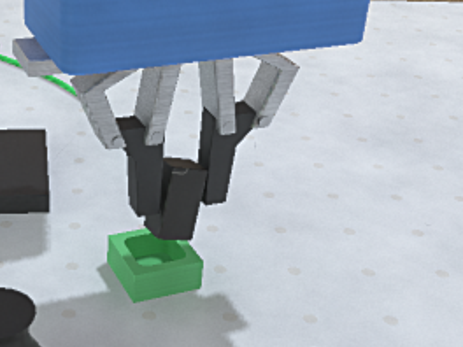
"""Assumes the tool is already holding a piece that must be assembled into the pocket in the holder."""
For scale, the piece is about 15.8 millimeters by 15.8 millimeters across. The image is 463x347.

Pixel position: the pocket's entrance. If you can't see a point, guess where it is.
(154, 248)
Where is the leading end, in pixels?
(167, 233)
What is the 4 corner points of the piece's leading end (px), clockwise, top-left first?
(142, 225), (176, 227), (192, 241), (157, 239)
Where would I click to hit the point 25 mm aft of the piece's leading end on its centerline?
(180, 174)
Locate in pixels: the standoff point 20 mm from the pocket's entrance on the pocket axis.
(157, 207)
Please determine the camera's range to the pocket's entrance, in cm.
34.4 cm
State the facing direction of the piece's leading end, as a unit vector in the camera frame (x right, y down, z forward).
[-0.18, 0.95, 0.25]
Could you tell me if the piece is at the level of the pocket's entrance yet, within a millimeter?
No
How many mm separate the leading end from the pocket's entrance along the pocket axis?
12.7 mm
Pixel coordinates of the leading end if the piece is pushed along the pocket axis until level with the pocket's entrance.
(165, 258)
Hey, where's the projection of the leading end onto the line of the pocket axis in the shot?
(156, 222)
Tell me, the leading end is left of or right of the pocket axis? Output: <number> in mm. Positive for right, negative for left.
4.8
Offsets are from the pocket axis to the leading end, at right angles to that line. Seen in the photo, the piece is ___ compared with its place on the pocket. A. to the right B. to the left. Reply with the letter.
A
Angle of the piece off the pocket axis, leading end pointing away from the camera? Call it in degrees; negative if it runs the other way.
-15
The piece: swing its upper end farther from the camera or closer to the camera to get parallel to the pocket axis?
Closer
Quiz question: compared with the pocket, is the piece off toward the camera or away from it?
Toward it
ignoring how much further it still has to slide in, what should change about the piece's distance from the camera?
make it farther
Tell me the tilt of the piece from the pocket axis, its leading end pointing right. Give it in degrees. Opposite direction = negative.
-8
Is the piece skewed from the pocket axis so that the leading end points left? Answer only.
Yes
